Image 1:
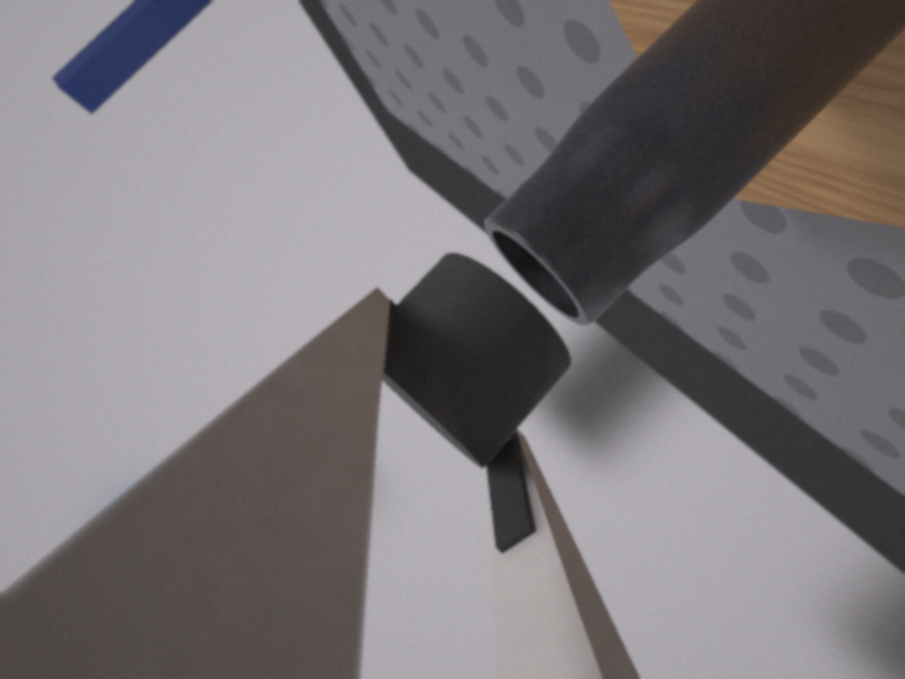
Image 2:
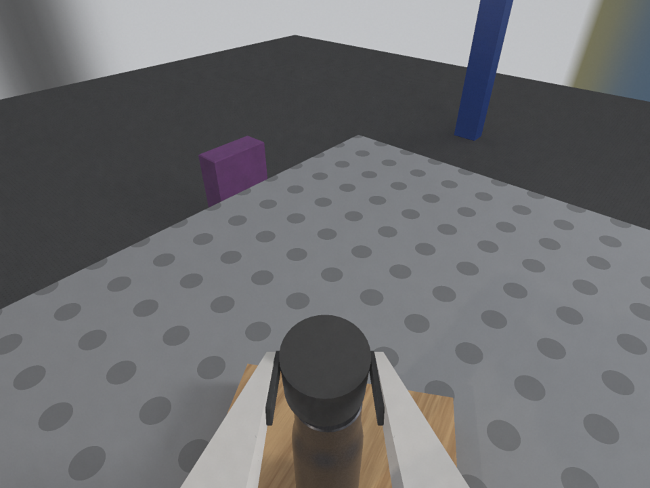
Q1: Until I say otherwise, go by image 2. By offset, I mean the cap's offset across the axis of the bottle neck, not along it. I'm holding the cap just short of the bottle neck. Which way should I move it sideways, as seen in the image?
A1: Right.
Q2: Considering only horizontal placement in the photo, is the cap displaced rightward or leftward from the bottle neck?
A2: It's displaced leftward.
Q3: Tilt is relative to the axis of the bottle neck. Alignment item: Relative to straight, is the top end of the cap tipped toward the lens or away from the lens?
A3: The top end is tipped 10° toward the lens.
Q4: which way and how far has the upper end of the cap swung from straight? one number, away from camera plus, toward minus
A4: -10°
